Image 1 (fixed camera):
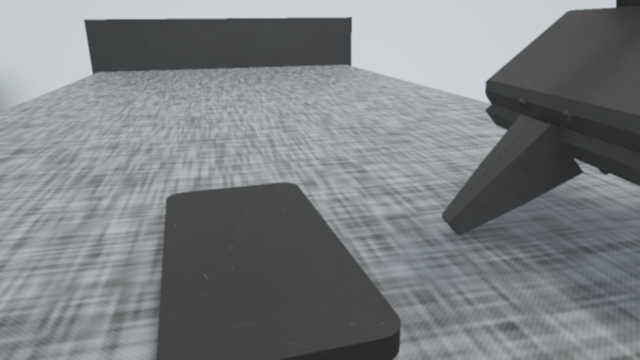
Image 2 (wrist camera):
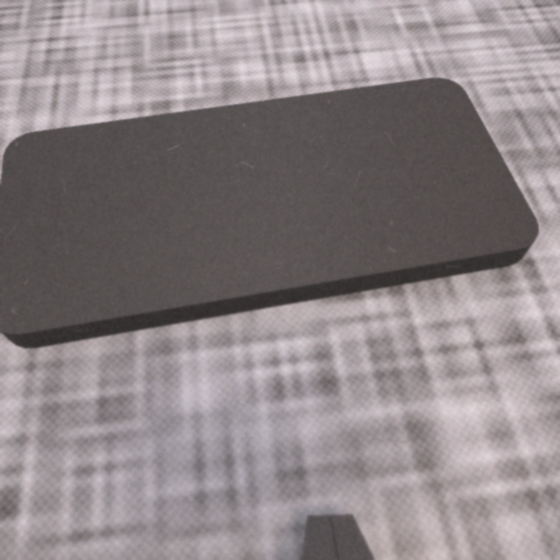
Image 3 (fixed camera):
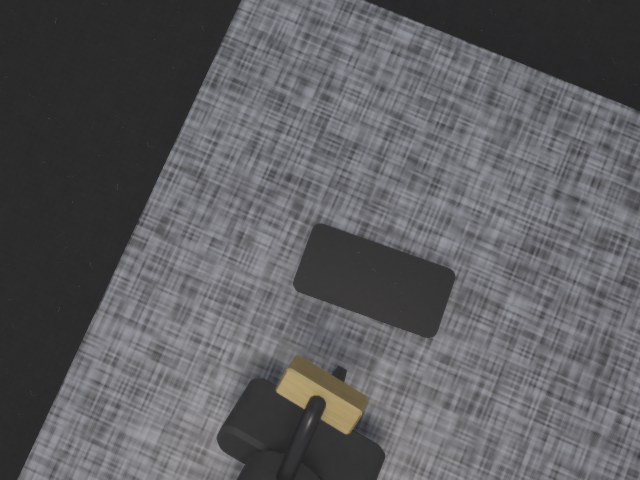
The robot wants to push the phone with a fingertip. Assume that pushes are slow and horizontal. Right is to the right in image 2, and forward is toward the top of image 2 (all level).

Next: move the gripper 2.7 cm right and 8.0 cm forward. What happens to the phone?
It slides, and turns counterclockwise by about 15° (seen from above).
